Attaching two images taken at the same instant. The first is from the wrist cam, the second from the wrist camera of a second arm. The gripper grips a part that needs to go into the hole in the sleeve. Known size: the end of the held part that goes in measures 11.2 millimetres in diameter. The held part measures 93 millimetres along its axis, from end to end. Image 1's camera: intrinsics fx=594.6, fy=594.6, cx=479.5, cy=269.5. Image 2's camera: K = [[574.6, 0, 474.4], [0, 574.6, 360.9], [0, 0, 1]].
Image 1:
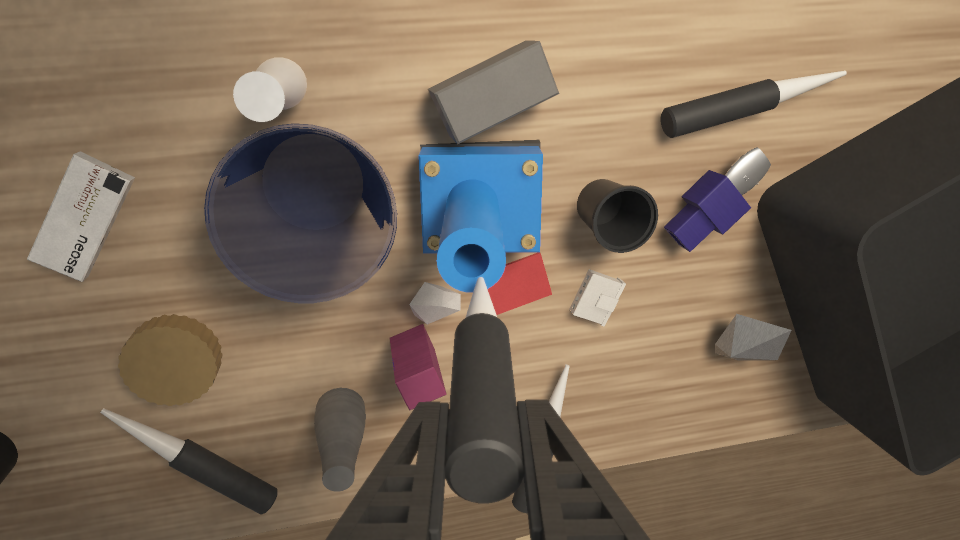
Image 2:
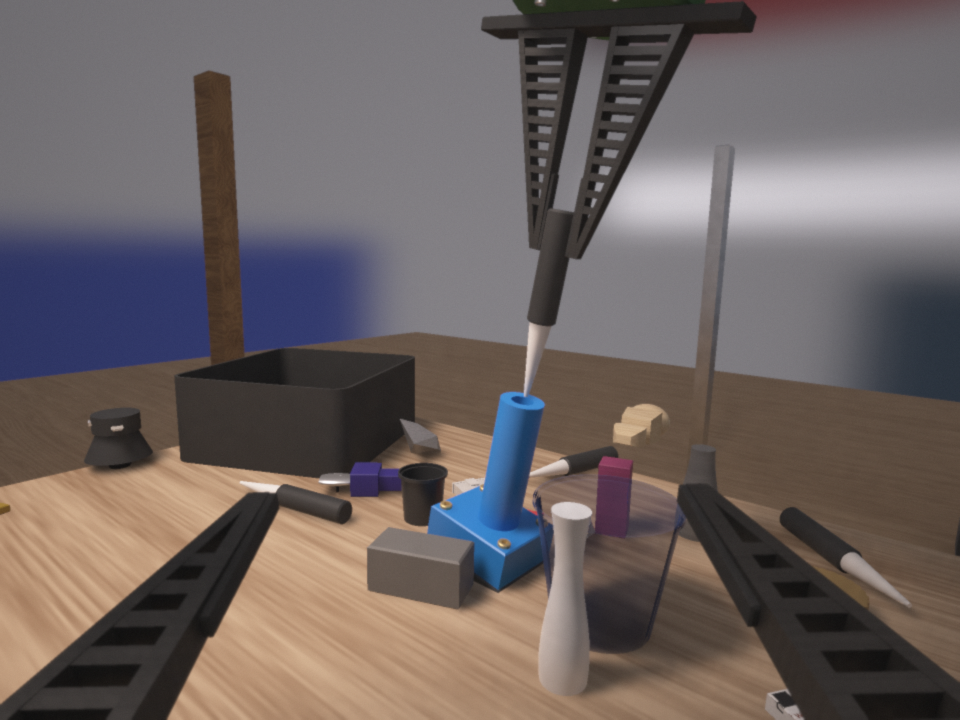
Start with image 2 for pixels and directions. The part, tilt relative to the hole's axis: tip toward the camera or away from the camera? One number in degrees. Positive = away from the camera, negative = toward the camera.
0
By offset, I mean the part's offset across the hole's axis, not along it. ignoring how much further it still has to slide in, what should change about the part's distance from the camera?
make it closer
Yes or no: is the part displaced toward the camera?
No
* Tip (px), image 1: (480, 280)
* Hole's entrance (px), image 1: (471, 260)
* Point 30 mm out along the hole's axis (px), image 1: (470, 299)
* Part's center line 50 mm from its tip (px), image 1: (482, 357)
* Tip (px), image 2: (525, 396)
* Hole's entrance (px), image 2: (522, 400)
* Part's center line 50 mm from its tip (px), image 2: (545, 300)
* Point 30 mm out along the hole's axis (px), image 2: (534, 343)
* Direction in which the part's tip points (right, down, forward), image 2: [-0.16, 0.94, 0.29]
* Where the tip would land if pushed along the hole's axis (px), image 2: (525, 396)
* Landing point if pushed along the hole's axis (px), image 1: (480, 280)
